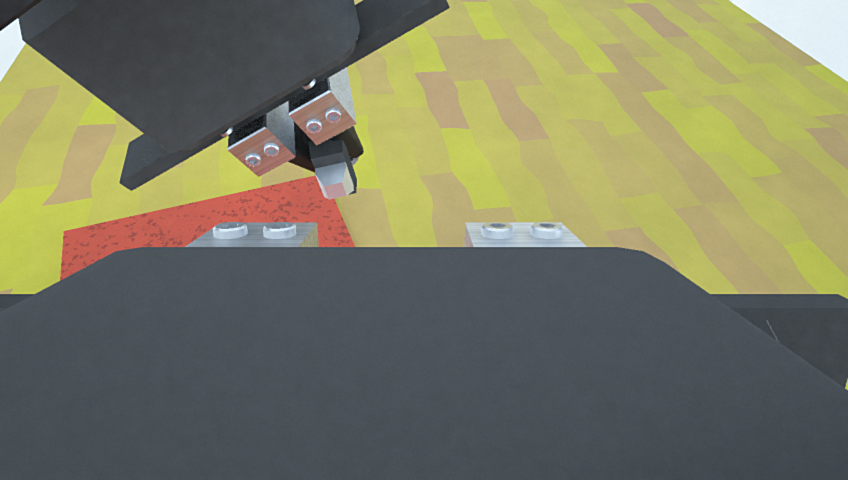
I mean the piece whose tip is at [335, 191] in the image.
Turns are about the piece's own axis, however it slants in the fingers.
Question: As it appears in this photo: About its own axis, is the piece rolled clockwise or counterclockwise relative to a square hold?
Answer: clockwise
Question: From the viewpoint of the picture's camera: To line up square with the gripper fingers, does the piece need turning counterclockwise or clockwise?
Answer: counterclockwise
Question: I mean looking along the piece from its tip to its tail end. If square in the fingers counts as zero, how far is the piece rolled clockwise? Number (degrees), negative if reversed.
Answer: 18
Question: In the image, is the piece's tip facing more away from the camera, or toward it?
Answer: toward
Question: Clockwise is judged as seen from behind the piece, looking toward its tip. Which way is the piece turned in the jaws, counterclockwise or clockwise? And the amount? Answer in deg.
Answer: counterclockwise, 18°
